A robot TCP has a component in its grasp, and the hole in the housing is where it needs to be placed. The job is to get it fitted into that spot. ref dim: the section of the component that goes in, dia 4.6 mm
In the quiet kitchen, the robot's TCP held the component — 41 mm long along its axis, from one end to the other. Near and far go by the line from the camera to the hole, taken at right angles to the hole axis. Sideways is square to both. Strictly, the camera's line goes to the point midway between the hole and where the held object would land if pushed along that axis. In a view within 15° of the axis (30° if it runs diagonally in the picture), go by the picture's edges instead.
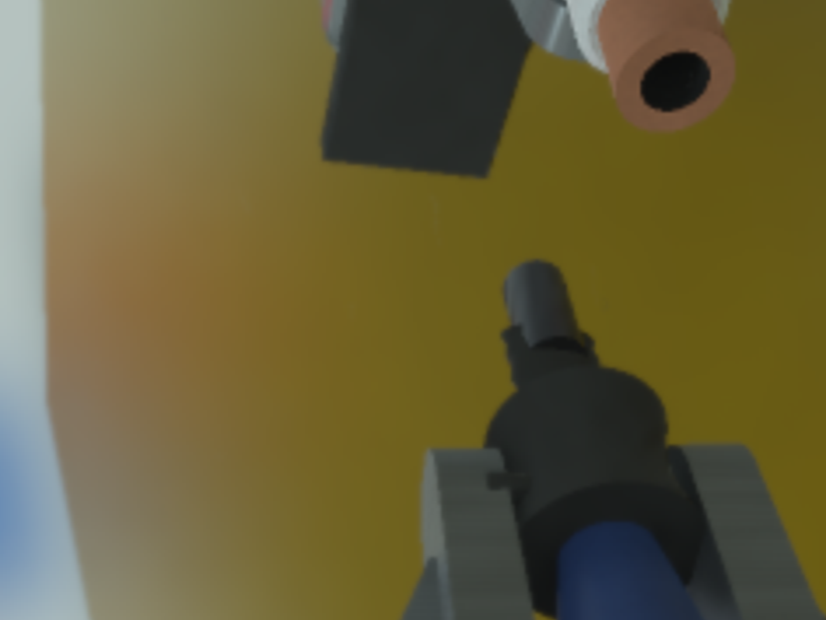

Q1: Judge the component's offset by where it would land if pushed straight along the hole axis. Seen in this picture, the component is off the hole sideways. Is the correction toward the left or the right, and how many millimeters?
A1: Toward the right, 13.2 mm
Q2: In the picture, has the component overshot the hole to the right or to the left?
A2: It has overshot to the left.
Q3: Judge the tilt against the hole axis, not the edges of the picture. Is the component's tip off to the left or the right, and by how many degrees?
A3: The left, 3°
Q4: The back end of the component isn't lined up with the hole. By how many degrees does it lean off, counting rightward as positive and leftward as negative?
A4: +3°
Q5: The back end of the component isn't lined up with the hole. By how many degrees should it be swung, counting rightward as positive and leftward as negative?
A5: -3°
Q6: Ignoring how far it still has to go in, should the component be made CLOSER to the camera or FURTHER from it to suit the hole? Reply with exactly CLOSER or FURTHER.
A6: CLOSER
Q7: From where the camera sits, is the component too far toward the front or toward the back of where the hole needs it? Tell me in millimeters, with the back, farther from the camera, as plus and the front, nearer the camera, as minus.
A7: +7.9 mm
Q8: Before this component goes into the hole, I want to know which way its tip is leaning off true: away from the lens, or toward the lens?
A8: Away from the lens
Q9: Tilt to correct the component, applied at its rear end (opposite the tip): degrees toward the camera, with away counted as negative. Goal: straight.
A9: -9°
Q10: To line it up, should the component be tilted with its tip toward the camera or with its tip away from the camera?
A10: Tilt it 9° with its tip toward the camera.
